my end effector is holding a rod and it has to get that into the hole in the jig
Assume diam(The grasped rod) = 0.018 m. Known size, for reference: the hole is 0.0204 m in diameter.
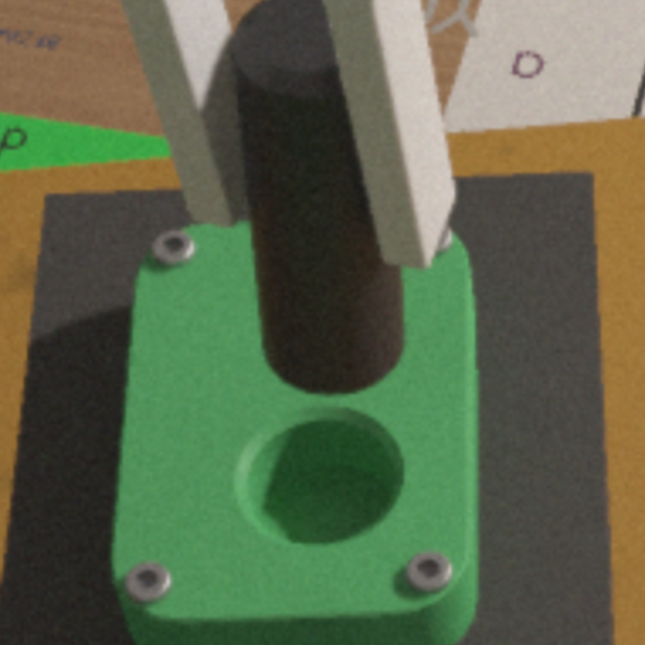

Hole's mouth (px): (319, 475)
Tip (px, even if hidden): (334, 350)
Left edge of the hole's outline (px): (245, 489)
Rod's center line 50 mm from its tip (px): (314, 65)
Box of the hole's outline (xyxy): [245, 414, 393, 539]
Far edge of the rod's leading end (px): (326, 309)
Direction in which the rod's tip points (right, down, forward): [0.00, 0.66, 0.75]
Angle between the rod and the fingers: 10°
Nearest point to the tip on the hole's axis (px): (290, 324)
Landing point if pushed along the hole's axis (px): (360, 500)
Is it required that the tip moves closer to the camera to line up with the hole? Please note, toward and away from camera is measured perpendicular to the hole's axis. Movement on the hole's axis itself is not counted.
No
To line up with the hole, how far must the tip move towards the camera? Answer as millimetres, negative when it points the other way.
-5.3
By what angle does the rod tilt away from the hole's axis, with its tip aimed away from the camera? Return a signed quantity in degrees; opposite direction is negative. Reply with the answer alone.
-3
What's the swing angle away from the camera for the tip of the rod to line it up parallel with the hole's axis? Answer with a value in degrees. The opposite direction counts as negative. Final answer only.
+3
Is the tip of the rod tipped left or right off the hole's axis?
Left
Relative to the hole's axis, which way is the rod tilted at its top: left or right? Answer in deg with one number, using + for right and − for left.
+4
